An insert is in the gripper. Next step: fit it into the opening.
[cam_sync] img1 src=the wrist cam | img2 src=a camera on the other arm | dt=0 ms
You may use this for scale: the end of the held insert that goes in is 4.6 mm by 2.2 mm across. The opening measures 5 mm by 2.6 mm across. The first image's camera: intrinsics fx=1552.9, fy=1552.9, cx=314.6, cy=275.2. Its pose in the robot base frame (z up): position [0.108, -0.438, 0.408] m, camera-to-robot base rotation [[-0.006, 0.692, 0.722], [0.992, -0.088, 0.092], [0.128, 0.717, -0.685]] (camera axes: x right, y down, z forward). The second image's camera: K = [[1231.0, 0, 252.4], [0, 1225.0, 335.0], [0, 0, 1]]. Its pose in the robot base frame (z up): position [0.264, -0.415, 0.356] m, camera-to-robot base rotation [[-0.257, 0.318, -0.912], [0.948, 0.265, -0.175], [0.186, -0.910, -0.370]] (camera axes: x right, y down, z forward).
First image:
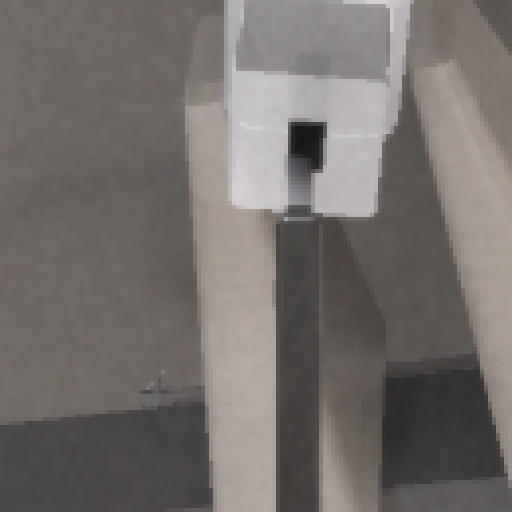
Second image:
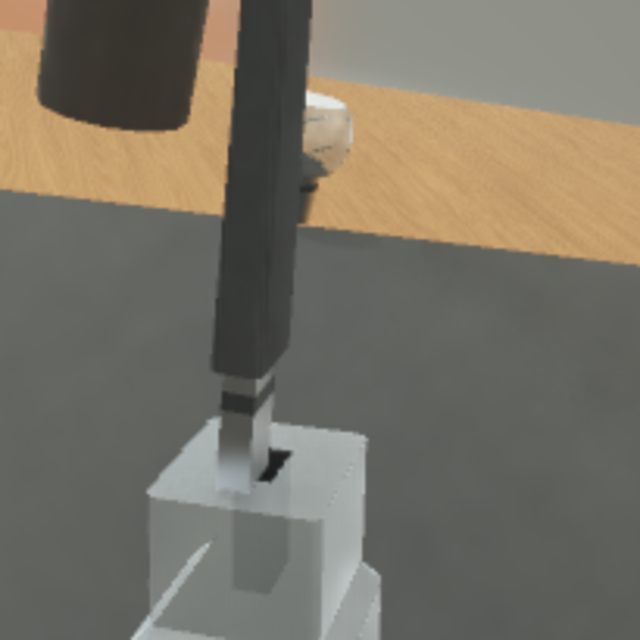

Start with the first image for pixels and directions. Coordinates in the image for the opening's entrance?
(306, 146)
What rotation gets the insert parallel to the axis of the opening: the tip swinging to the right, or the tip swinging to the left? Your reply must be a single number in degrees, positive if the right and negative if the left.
3.9
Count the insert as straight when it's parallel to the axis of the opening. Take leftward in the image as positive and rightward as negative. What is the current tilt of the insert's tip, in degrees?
3.9°
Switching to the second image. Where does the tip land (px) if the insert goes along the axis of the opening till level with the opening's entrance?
(241, 480)
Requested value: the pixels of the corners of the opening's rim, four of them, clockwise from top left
(254, 447), (290, 451), (269, 481), (232, 475)
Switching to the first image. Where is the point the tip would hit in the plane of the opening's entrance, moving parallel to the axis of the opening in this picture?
(298, 174)
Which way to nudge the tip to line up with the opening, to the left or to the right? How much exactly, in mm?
0 mm
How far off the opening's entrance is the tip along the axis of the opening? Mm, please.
0 mm
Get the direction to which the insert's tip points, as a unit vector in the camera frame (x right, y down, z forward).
[-0.01, -0.72, 0.69]
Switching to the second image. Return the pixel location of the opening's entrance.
(261, 463)
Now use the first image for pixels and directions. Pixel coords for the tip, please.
(298, 176)
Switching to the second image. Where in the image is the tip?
(241, 477)
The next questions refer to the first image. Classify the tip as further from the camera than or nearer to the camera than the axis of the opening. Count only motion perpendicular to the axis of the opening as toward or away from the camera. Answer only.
Further
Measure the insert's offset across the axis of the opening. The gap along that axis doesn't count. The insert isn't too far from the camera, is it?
Yes, it is.
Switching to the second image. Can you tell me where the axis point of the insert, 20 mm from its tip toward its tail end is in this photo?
(263, 185)
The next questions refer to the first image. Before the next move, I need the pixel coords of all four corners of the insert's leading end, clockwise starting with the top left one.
(285, 154), (313, 155), (311, 197), (283, 196)
